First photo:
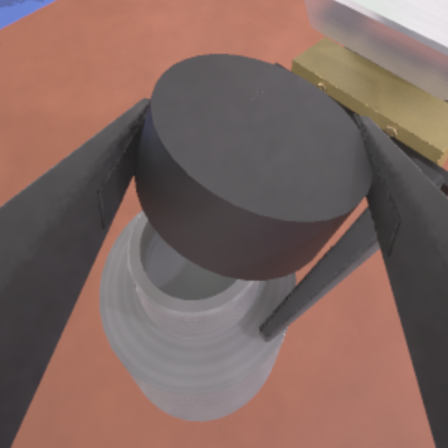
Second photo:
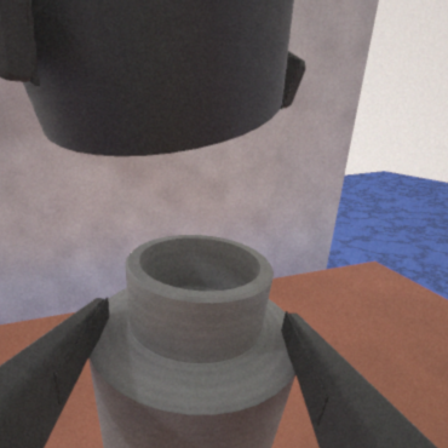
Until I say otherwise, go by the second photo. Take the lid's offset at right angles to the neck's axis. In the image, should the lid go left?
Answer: No

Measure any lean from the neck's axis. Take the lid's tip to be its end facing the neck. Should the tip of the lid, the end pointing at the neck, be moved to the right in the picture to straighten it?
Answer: No

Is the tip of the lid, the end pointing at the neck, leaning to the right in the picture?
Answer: Yes

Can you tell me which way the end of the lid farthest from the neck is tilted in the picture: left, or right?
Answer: Left

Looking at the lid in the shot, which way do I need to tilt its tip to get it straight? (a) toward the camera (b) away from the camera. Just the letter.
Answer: a

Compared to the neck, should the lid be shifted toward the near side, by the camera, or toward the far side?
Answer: Toward the far side, 5.6 mm.
